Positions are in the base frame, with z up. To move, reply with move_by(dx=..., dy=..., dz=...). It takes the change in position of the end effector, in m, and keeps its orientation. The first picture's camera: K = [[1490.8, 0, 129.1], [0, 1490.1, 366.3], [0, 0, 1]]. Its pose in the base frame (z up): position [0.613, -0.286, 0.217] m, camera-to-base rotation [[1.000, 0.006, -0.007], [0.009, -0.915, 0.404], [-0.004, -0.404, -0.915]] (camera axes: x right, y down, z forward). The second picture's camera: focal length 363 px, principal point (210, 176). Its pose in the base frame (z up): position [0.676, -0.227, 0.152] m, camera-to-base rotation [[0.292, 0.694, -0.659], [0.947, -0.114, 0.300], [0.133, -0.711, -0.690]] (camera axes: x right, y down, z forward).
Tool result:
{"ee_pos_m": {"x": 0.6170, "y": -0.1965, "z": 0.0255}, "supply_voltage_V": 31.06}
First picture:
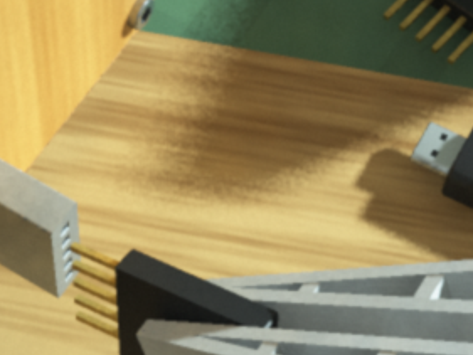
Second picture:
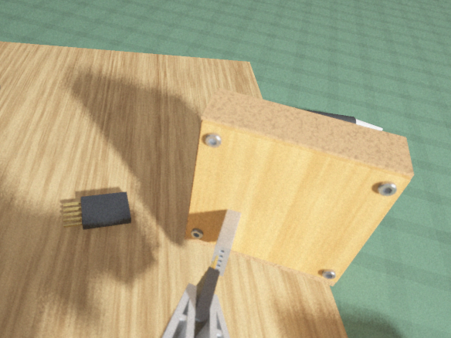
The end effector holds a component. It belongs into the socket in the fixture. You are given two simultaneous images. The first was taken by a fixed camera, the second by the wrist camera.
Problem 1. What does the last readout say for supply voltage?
31.06 V
